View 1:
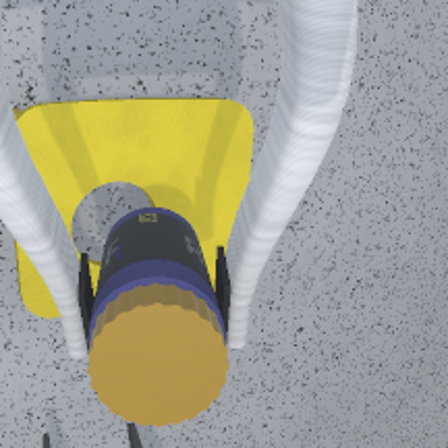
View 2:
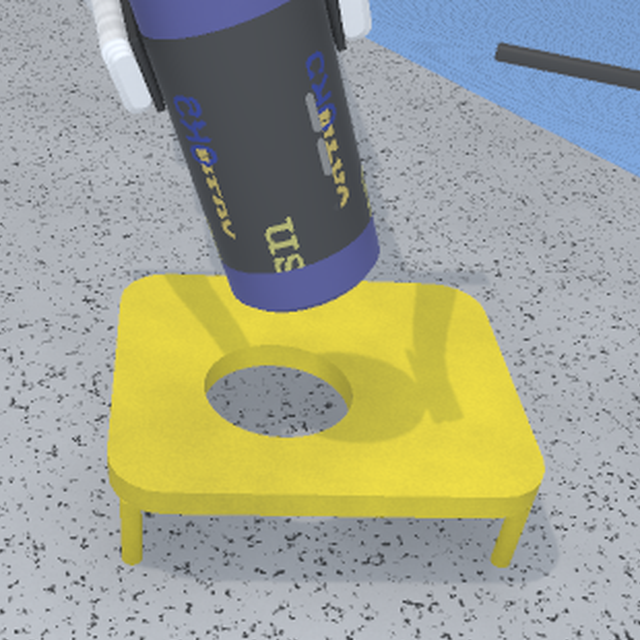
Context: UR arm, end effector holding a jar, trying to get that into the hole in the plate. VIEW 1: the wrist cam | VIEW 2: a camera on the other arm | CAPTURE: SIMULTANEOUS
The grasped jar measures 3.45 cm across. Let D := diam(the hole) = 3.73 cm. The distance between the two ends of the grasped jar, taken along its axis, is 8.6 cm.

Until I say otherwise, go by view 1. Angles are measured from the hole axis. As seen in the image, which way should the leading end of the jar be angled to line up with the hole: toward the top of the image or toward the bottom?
top

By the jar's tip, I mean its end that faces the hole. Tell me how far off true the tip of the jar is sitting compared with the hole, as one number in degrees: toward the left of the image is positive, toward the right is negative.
-20.2°

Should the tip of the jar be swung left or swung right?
It should be swung left.

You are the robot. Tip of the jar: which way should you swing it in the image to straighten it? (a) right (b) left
b

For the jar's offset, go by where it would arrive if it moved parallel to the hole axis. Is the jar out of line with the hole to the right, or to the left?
right

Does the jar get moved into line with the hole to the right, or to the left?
left

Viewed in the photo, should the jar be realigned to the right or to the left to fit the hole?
Left
